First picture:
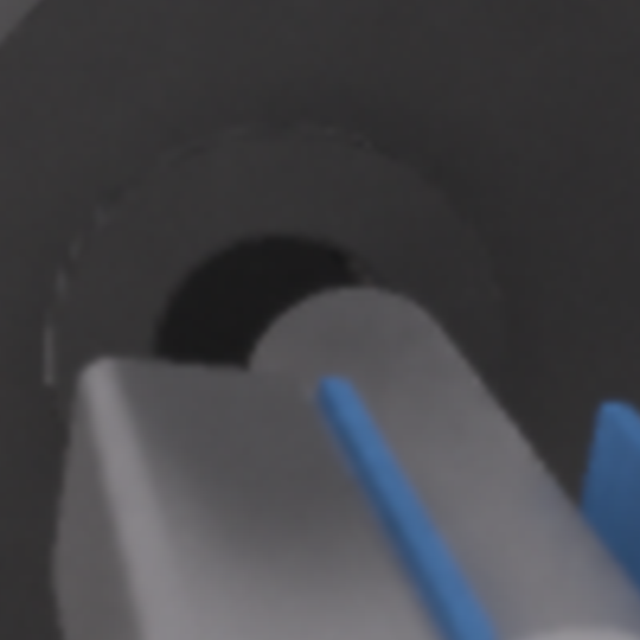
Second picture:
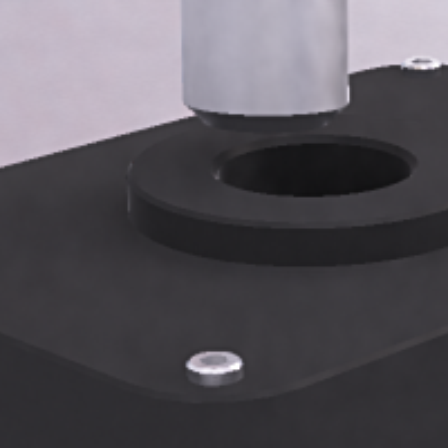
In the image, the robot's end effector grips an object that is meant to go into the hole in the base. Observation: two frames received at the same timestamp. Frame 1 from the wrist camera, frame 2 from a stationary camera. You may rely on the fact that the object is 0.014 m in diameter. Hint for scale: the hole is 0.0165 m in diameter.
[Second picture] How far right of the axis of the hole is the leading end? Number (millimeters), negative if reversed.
-4

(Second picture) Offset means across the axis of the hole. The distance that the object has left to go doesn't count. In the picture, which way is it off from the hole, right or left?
left

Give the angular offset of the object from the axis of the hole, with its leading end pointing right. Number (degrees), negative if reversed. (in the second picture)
-1

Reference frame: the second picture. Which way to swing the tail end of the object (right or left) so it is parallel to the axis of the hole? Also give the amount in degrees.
1 deg left

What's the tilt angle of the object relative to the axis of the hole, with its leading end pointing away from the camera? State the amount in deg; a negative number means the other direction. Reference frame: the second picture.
-6

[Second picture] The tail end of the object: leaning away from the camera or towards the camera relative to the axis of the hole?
away

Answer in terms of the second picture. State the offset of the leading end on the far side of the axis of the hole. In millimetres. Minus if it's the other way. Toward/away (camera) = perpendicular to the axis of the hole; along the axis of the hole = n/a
1

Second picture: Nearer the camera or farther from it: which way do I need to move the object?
Nearer the camera.

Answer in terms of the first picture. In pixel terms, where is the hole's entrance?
(277, 353)

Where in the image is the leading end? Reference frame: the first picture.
(345, 377)

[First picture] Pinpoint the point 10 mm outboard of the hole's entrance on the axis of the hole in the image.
(306, 386)

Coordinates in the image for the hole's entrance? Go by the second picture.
(314, 164)

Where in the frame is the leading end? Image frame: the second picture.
(266, 122)

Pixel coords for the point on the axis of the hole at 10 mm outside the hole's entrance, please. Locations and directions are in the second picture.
(310, 49)

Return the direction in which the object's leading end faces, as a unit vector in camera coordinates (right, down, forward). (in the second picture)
[-0.03, 0.95, 0.32]

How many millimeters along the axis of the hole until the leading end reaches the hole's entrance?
3 mm

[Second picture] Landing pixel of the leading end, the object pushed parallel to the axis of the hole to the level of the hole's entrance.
(268, 161)

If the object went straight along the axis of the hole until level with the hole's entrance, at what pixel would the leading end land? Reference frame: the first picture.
(334, 366)

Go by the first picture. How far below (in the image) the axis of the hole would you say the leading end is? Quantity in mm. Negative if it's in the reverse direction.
1

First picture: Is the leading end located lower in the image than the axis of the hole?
yes
